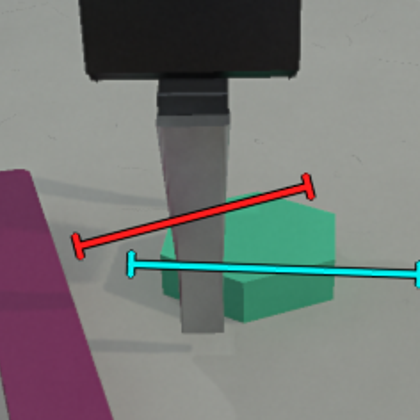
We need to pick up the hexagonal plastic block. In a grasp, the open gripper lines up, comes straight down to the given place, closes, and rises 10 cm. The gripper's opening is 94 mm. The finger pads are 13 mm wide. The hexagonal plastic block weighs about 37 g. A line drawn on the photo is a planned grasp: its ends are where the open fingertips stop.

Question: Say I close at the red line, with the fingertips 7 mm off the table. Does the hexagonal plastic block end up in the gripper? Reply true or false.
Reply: false
